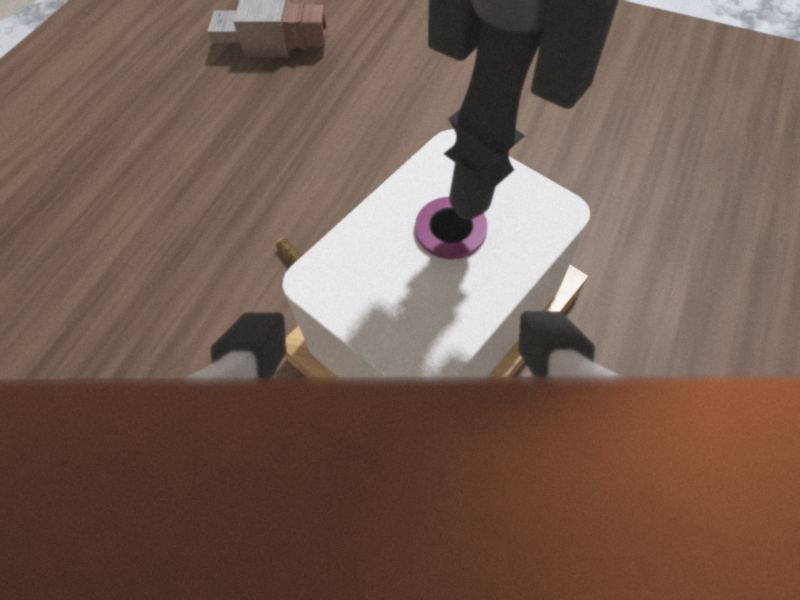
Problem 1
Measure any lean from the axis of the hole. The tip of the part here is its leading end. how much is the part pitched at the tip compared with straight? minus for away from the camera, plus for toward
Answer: -1.7°
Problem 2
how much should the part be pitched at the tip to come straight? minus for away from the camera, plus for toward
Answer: +1.7°
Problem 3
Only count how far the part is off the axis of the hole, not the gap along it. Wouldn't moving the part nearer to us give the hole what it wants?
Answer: No
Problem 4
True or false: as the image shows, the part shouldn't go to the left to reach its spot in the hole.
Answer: False
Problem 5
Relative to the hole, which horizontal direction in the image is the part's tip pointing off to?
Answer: Left
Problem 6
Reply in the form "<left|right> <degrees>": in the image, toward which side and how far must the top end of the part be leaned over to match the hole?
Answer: left 3.8
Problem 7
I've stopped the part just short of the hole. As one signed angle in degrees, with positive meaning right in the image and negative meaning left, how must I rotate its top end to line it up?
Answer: -3.8°
